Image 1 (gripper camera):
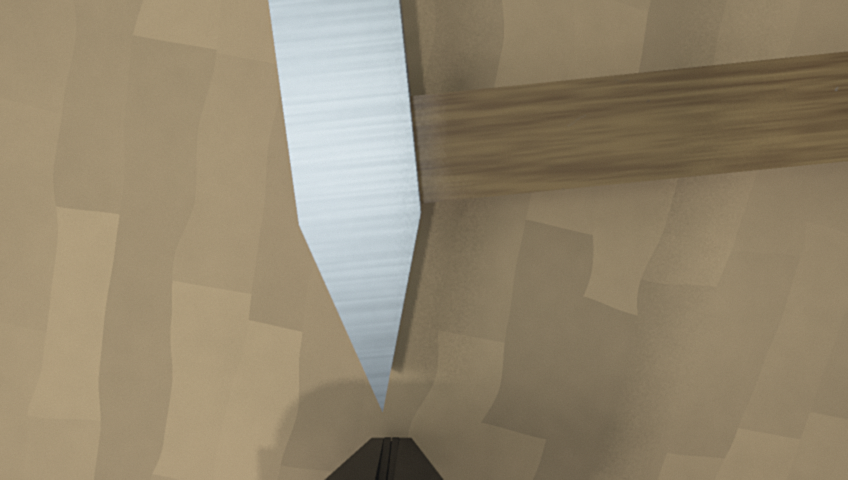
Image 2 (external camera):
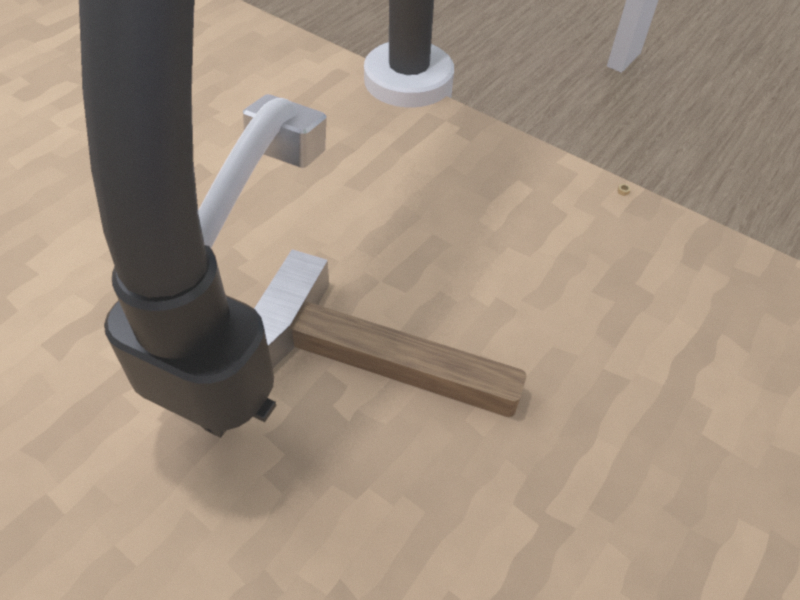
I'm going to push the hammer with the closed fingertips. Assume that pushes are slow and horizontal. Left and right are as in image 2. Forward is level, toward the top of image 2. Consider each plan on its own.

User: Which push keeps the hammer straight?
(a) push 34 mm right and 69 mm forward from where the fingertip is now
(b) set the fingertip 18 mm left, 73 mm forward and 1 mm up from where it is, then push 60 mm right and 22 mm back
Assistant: (a)

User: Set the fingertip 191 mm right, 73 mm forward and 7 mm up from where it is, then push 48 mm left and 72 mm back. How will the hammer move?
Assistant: It slides, and turns clockwise by about 25° (seen from above).

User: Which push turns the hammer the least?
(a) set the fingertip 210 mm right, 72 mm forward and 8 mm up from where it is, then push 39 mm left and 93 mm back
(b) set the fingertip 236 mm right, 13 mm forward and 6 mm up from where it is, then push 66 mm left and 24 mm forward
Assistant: (b)

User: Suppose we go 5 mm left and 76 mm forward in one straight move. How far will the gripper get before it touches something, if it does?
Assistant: About 19 mm
